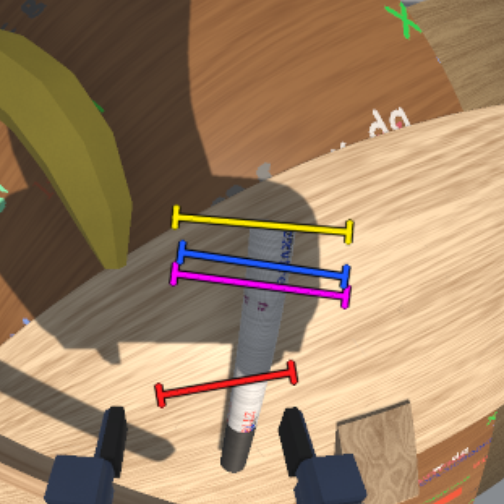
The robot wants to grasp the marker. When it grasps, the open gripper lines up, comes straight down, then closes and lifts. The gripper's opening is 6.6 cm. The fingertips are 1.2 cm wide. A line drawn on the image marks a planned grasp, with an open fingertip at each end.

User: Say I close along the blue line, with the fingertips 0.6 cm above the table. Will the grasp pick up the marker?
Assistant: Yes.
